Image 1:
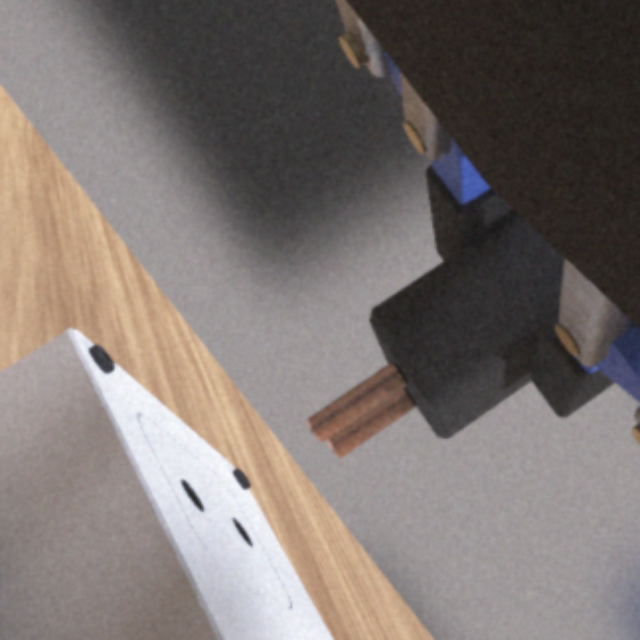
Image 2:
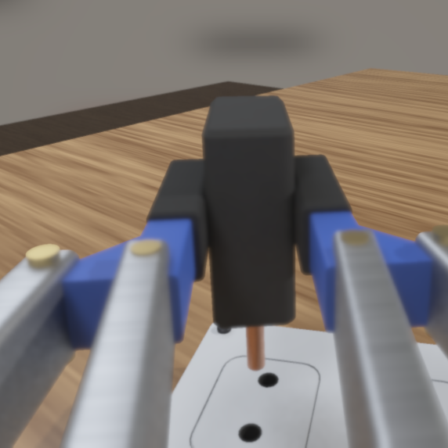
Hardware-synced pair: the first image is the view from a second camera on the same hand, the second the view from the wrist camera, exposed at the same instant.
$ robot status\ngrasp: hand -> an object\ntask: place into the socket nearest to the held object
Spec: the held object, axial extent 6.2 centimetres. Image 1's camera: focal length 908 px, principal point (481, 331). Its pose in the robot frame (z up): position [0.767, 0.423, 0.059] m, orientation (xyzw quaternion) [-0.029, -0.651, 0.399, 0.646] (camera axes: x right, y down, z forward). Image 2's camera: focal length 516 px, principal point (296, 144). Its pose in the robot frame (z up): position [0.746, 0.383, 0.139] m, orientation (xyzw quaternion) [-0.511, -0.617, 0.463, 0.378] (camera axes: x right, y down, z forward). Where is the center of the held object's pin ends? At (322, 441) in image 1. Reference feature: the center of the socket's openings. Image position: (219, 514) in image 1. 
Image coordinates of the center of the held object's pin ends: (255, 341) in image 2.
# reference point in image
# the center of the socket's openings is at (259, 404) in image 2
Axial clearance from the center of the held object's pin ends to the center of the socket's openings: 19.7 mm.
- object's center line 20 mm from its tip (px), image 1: (424, 372)
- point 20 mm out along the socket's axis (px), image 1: (325, 442)
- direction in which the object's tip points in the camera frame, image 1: [-0.82, 0.56, -0.15]
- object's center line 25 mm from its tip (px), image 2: (252, 256)
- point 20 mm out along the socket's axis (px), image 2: (257, 342)
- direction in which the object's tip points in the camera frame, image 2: [0.01, 0.96, 0.29]
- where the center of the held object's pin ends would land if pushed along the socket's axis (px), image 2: (257, 401)
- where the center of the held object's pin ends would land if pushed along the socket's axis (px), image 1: (219, 512)
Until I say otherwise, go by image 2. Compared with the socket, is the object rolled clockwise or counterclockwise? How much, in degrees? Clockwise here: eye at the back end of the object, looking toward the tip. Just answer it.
17° counterclockwise
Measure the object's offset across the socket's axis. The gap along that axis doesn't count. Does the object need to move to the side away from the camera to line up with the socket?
No
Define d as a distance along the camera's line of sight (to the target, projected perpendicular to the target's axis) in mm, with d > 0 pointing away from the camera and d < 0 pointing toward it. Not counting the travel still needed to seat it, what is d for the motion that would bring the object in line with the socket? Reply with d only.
-1.0
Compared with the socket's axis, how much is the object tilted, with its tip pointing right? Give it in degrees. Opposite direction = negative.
0
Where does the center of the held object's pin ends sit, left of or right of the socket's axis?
left
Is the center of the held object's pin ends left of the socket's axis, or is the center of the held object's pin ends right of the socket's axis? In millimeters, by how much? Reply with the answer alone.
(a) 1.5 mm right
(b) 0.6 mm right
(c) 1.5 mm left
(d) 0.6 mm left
d
